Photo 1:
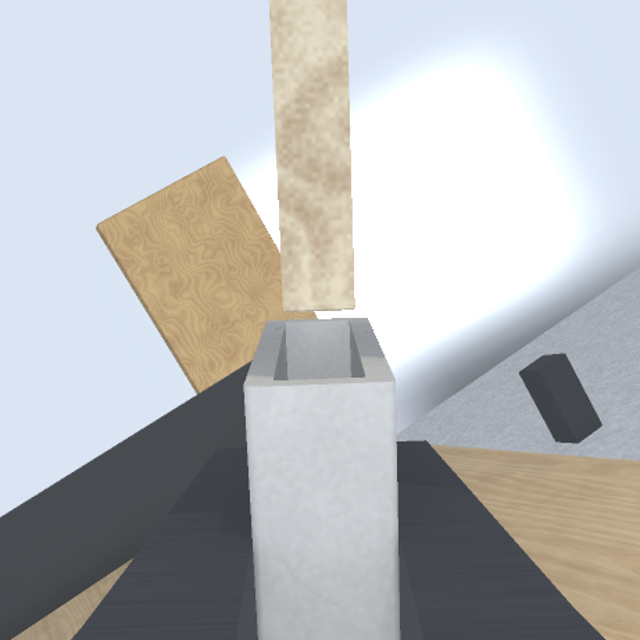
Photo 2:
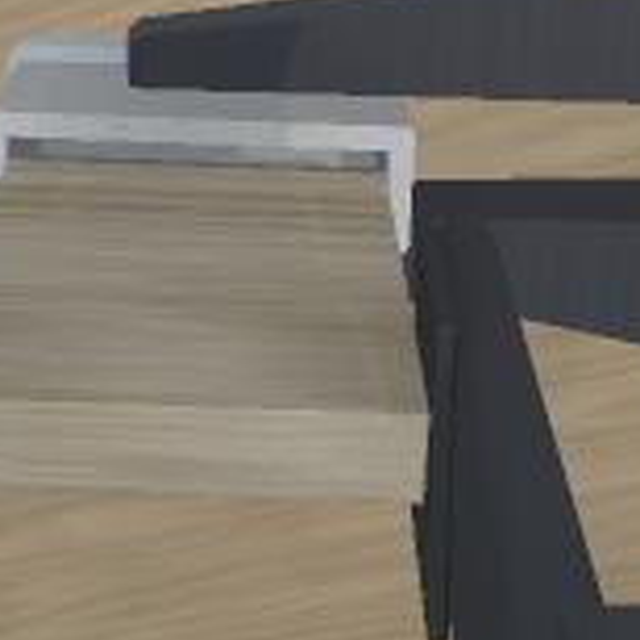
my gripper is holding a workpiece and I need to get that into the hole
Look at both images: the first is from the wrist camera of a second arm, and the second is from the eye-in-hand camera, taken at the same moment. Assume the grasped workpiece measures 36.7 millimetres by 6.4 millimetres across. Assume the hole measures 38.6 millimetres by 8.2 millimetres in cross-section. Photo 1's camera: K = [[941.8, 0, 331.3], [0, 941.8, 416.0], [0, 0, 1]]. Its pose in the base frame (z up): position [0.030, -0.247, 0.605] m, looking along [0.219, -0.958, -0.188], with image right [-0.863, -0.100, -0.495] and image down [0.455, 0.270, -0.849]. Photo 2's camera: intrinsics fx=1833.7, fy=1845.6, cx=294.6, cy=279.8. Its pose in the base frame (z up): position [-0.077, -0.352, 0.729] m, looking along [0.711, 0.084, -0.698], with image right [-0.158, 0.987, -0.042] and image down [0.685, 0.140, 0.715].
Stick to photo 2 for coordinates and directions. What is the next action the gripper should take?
It's lined up and straight, so push it straight in.
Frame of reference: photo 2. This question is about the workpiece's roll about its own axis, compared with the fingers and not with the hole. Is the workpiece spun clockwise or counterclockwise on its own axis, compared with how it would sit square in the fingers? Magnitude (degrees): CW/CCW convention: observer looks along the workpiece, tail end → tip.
Clockwise, 2°
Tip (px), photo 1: (318, 290)
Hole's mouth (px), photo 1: (318, 344)
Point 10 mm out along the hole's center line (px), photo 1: (314, 251)
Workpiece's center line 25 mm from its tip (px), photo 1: (308, 41)
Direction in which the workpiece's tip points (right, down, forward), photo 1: [0.03, 0.97, 0.23]
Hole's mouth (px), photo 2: (196, 183)
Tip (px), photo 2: (197, 197)
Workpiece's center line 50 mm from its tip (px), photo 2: (162, 383)
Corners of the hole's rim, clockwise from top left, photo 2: (5, 136), (389, 151), (385, 230), (6, 215)
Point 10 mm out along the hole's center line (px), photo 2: (191, 210)
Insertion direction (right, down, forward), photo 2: [0.00, -0.31, 0.95]
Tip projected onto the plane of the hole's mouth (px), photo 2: (200, 181)
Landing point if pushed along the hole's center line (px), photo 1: (320, 345)
